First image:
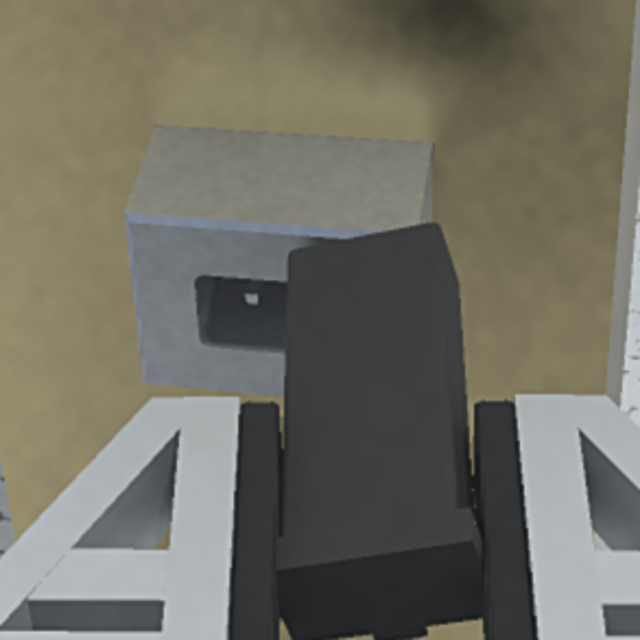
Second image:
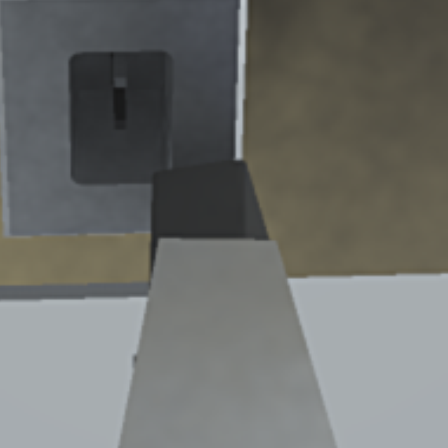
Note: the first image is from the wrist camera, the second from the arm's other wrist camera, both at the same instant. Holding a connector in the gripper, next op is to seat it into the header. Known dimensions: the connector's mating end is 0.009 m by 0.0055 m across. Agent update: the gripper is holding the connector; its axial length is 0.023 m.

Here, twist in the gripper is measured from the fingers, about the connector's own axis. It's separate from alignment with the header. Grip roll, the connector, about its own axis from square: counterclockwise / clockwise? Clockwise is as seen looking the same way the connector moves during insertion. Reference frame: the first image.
counterclockwise
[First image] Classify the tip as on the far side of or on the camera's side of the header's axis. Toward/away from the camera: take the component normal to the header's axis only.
camera's side
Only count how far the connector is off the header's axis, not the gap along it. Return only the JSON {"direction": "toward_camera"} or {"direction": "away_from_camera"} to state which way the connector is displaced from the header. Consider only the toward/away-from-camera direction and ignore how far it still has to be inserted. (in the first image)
{"direction": "toward_camera"}
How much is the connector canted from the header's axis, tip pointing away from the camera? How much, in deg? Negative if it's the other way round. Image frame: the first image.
-2
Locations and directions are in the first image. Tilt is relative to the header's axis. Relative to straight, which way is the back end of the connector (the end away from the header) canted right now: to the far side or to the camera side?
Far side
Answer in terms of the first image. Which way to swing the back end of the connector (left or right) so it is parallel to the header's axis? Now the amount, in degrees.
left, 8 degrees
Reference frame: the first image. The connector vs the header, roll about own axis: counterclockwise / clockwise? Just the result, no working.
counterclockwise
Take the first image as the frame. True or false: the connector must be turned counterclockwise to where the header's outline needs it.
False
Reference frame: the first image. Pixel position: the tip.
[373, 266]
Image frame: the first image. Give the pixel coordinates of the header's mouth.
[271, 317]
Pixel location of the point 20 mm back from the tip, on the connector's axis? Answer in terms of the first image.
[379, 540]
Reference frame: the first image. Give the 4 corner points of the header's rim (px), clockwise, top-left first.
[193, 274], [347, 286], [349, 359], [199, 346]
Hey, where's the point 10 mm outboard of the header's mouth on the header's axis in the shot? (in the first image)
[242, 433]
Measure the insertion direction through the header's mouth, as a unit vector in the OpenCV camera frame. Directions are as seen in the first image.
[0.22, -0.59, 0.78]
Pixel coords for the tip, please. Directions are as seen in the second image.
[214, 214]
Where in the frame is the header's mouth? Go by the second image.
[121, 119]
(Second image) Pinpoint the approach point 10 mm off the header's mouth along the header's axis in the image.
[126, 231]
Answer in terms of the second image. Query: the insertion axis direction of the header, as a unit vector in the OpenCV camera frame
[-0.06, -0.57, 0.82]
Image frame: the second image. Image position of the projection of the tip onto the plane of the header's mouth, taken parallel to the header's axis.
[213, 204]
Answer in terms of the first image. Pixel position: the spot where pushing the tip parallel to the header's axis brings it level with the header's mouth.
[375, 256]
